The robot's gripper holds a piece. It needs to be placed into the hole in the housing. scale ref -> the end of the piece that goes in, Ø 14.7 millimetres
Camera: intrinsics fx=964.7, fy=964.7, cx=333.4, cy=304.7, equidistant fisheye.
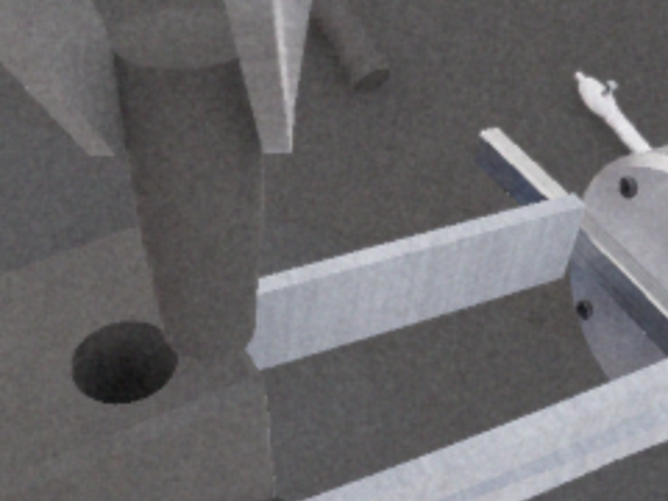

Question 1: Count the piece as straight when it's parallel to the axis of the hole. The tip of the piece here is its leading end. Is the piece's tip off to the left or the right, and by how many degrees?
The left, 3°
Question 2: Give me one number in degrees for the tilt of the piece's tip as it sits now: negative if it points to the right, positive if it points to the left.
+3°
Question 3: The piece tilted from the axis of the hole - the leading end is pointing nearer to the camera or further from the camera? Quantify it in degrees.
nearer, 6 deg
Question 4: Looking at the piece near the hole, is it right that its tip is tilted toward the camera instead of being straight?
Yes
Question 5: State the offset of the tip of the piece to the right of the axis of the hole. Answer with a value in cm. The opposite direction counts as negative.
1.17
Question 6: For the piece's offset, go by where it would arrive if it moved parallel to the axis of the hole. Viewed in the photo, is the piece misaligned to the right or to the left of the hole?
Right
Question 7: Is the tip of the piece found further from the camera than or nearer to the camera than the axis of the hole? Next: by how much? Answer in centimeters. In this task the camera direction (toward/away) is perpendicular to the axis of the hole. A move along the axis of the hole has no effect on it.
nearer, 0.73 cm
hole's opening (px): [123, 361]
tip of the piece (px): [209, 329]
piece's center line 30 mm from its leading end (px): [193, 112]
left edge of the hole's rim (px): [70, 371]
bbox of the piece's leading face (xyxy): [164, 300, 255, 360]
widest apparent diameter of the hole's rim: 108 px
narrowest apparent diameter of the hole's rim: 81 px
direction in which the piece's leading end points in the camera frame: [-0.02, 0.77, 0.63]
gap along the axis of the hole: 1.09 cm
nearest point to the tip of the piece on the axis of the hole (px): [110, 305]
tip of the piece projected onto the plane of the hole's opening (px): [217, 385]
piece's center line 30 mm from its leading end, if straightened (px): [183, 130]
